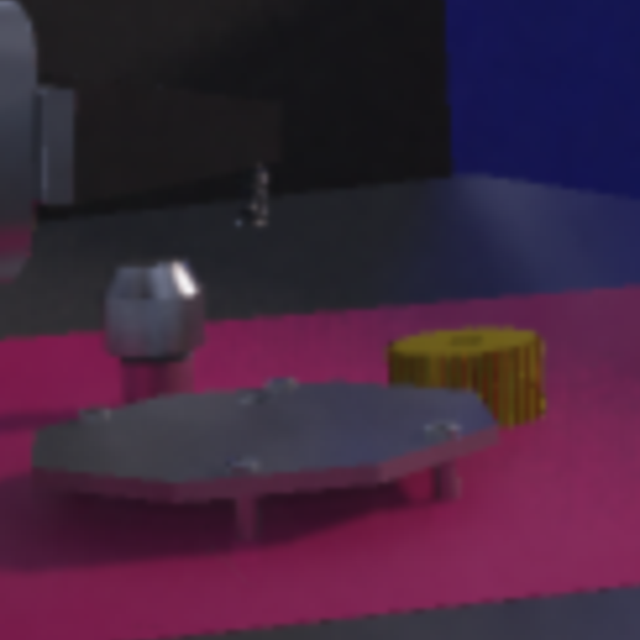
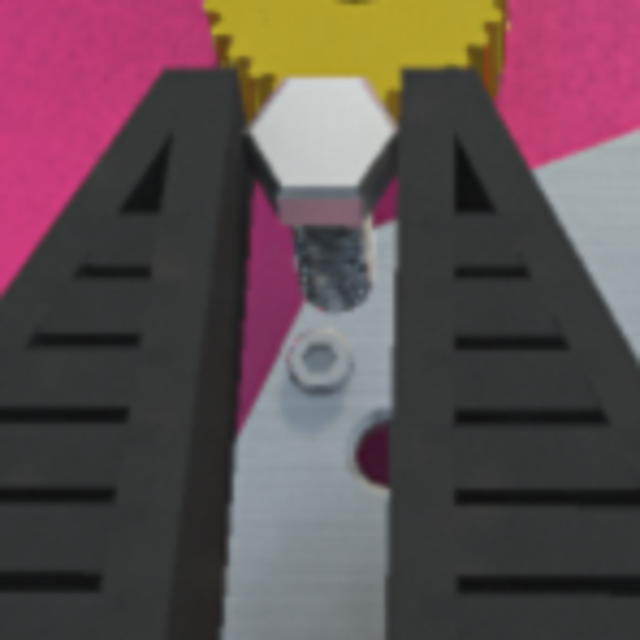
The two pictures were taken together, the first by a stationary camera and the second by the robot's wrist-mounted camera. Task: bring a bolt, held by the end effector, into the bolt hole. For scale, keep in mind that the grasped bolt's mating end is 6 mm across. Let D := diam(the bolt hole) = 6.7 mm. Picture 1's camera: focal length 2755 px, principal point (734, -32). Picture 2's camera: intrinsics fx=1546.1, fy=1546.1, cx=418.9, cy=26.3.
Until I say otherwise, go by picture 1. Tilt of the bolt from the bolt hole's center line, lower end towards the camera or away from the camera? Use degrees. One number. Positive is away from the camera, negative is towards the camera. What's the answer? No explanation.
-0.4

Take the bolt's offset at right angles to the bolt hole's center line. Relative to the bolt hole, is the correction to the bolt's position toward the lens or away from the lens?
Toward the lens
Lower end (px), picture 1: (252, 225)
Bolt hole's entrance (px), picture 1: (258, 399)
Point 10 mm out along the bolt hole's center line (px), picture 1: (256, 352)
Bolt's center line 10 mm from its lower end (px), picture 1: (251, 178)
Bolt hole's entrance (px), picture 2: (388, 450)
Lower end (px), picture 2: (337, 280)
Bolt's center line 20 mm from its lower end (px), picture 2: (323, 149)
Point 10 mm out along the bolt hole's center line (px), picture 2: (385, 417)
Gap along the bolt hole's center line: 36.9 mm
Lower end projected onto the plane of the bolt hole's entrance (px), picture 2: (359, 431)
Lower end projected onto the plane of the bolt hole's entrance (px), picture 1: (261, 396)

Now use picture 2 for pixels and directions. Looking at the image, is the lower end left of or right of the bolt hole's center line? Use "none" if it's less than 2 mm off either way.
Left

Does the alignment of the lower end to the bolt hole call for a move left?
No
